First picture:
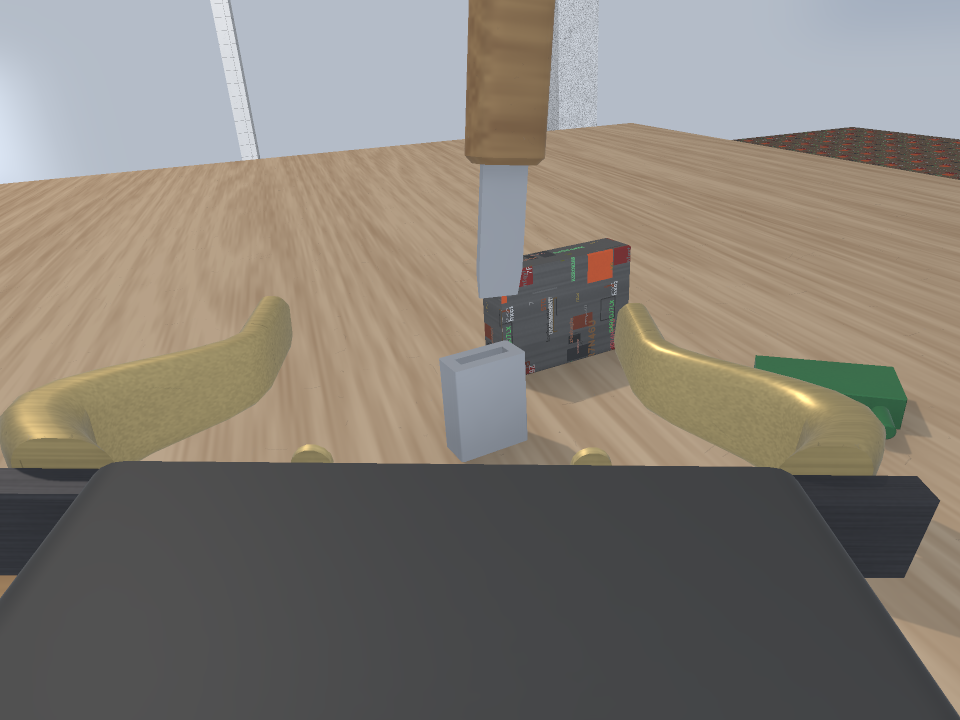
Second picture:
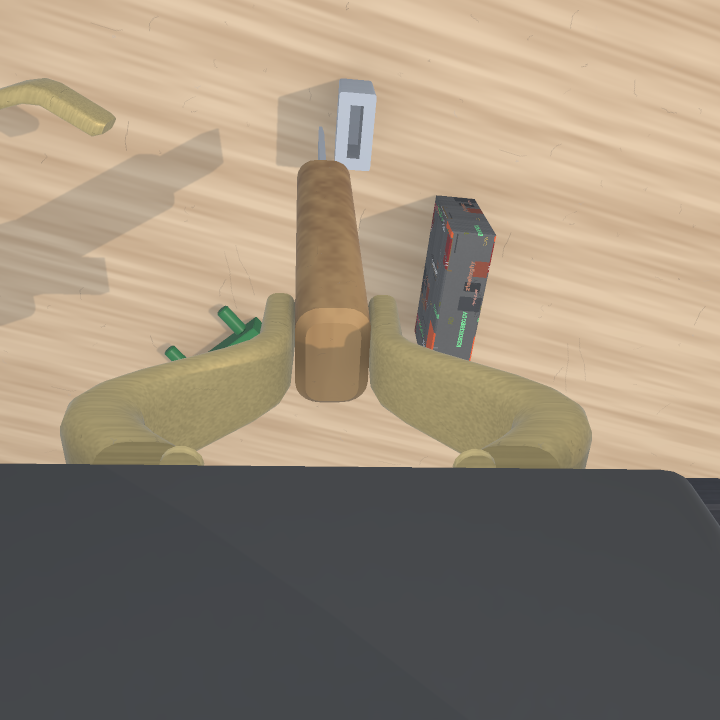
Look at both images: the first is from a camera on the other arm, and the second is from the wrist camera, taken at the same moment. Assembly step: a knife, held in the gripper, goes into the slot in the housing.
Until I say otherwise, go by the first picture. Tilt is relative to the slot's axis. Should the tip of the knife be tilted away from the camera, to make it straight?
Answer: Yes

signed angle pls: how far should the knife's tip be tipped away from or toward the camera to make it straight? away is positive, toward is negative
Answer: +6°

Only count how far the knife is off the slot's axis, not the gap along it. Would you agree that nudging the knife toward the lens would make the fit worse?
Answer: Yes

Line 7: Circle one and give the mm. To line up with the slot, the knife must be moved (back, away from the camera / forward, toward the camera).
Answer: Back, away from the camera, 9.9 mm

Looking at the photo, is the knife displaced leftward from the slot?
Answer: No

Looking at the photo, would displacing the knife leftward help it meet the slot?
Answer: Yes

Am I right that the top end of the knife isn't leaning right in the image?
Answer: No

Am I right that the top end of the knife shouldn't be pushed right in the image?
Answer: Yes

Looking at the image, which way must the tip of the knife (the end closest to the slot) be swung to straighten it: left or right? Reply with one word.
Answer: right
